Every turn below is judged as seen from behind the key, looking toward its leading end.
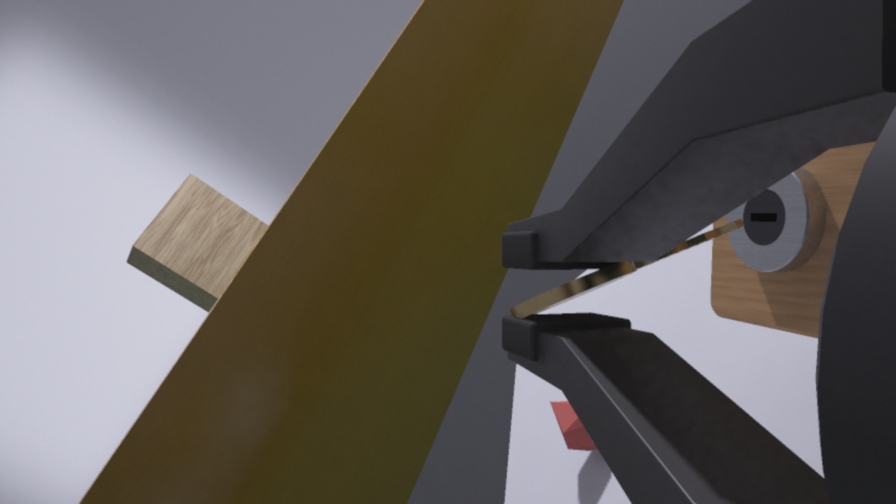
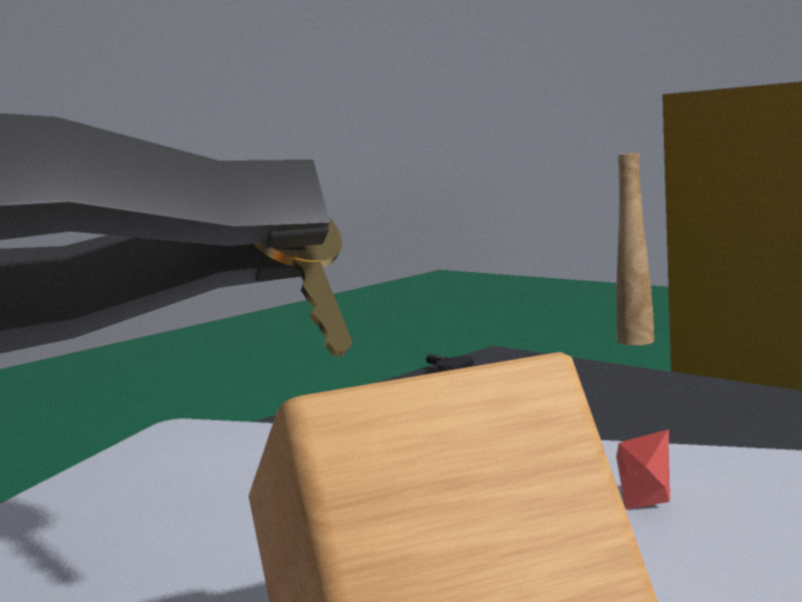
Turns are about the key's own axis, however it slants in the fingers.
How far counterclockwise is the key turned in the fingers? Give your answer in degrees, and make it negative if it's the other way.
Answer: 15
